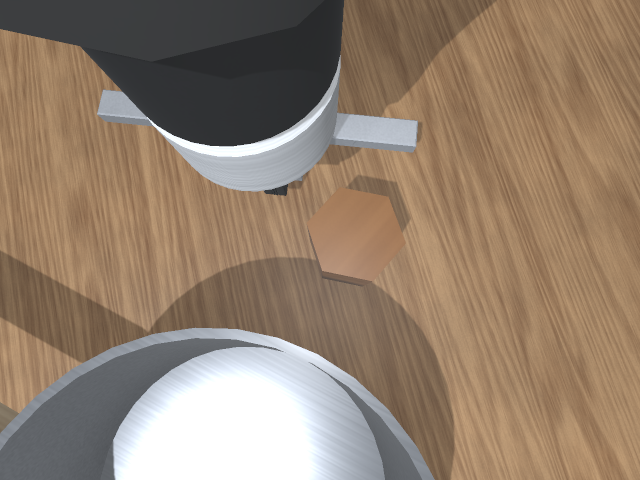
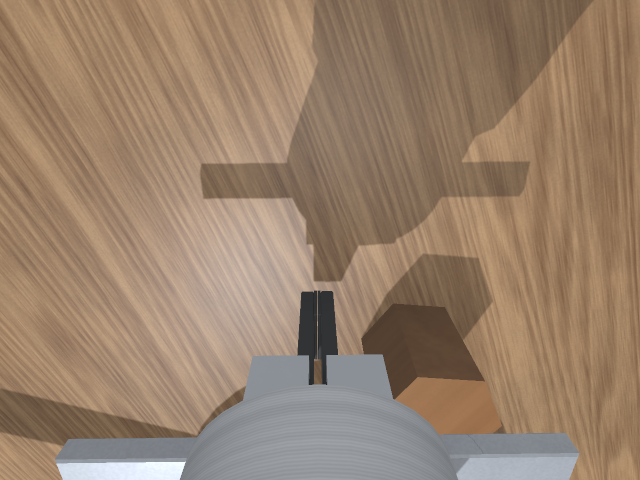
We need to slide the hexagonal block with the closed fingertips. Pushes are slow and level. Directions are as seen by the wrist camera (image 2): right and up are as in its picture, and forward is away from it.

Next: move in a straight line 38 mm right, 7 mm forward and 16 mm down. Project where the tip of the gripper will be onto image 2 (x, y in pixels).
(416, 349)

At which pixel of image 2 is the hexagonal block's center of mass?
(422, 376)

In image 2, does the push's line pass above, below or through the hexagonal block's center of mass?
Above it

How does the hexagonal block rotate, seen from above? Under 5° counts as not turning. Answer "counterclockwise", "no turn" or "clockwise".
clockwise

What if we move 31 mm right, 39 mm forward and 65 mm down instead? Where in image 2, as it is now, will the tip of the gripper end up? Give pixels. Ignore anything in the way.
(384, 434)
